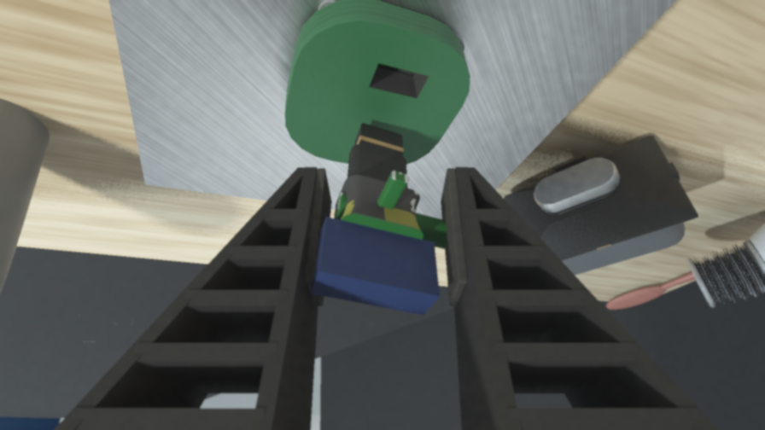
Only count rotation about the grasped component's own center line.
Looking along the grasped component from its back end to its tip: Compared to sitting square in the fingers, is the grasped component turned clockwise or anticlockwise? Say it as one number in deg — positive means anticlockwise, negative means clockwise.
-20
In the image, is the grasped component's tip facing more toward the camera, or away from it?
away
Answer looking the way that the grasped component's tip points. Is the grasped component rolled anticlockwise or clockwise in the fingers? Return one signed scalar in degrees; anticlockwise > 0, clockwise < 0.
-20
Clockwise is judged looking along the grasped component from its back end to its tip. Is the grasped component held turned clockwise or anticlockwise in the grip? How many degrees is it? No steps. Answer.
clockwise, 20°
